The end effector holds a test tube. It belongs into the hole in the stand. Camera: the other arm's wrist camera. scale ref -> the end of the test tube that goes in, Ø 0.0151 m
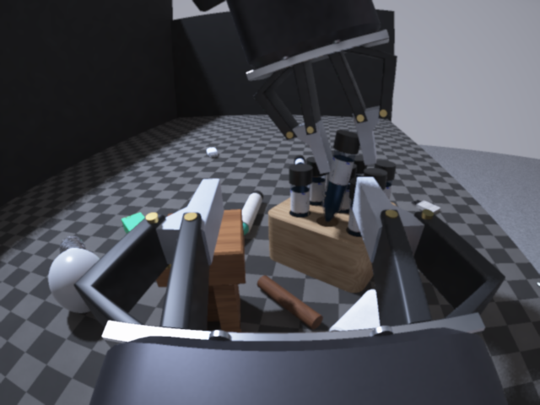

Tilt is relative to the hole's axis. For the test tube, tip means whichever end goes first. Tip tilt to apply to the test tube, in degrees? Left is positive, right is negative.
-10°
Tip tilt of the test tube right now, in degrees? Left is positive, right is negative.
+10°
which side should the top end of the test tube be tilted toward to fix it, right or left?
left
